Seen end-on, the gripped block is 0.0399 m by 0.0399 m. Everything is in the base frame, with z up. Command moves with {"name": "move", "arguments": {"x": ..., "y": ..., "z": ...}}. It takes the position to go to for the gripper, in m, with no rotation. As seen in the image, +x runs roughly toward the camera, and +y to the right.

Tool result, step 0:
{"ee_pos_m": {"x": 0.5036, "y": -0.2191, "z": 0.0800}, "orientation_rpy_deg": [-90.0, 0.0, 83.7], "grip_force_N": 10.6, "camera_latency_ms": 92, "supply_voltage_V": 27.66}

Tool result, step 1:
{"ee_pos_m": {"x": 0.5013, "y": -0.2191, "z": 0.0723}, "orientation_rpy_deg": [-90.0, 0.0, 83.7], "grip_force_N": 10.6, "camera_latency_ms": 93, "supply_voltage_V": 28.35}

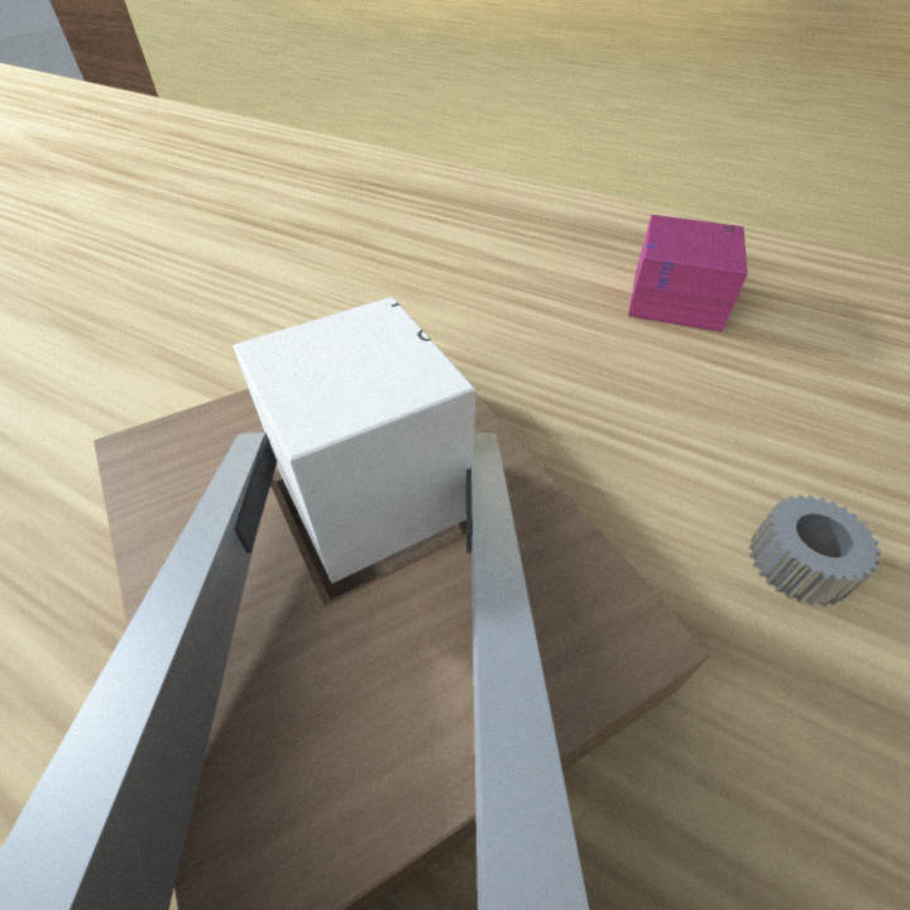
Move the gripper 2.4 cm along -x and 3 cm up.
{"name": "move", "arguments": {"x": 0.4773, "y": -0.2191, "z": 0.1023}}

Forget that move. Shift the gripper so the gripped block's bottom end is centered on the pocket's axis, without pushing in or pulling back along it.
{"name": "move", "arguments": {"x": 0.5018, "y": -0.2189, "z": 0.0723}}

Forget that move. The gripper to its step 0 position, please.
{"name": "move", "arguments": {"x": 0.5036, "y": -0.2191, "z": 0.0800}}

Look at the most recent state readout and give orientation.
[-90.0, 0.0, 83.7]
